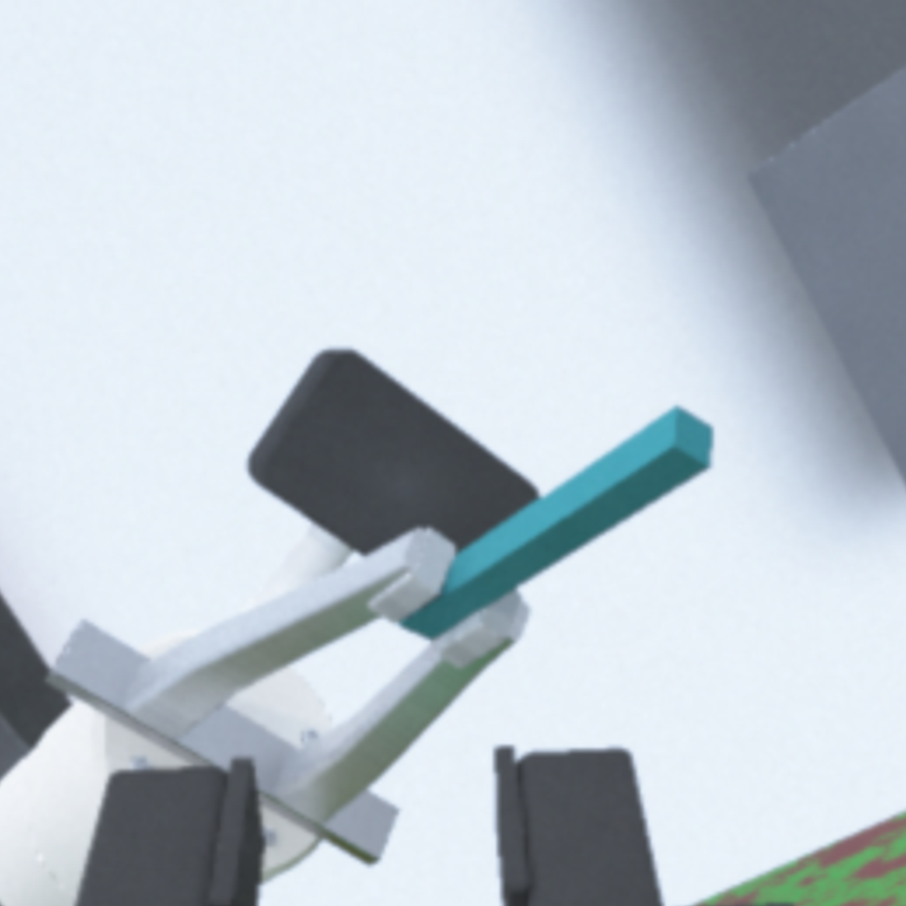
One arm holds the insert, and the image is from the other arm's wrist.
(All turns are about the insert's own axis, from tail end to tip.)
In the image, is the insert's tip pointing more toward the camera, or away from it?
Toward
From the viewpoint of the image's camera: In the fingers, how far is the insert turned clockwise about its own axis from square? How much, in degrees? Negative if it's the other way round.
-12
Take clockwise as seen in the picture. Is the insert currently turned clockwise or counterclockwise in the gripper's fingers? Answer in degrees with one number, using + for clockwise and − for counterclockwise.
-12
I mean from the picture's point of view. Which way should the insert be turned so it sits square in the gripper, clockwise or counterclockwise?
Clockwise
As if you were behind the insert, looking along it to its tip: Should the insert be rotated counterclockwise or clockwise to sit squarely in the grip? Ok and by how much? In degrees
12° counterclockwise
